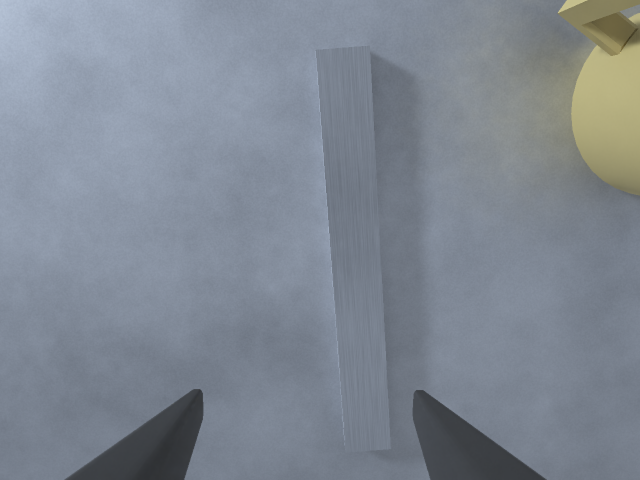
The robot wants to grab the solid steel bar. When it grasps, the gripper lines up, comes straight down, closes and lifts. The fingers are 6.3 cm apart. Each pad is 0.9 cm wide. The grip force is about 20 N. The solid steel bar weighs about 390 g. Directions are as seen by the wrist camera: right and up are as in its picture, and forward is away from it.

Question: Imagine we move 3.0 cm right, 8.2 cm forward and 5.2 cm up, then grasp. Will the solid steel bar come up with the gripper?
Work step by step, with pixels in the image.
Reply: Open fingertips: (309, 233) and (446, 235)
Their height above the table: 0.4 cm
Way in: clear.
The fingers overlap it by 0.9 cm from their tips.
Width at the pads: 2.1 cm
Once gripped, the pads press on it head-on.
Weight: about 390 g
Center of mass: (355, 263), 1.3 cm horizontally from the middle of where it's gripped
The pads can hold that.
Answer: Yes.
